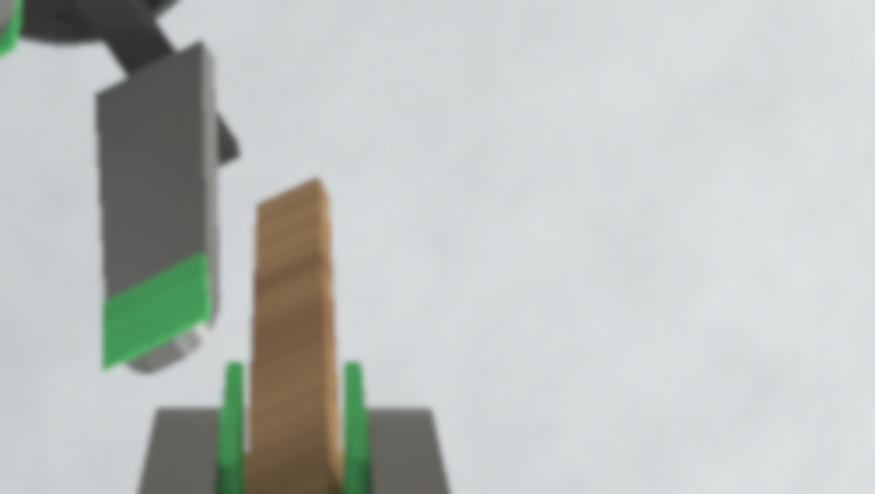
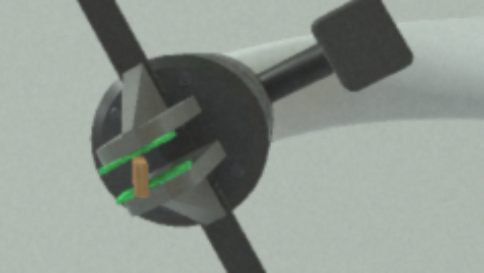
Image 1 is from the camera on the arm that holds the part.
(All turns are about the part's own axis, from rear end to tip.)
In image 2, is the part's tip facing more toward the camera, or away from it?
Toward
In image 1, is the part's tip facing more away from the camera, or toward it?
Away
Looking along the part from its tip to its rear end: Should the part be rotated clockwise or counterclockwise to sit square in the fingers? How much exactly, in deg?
Counterclockwise, 26°
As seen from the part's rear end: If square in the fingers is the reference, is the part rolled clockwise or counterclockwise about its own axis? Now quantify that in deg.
Counterclockwise, 26°
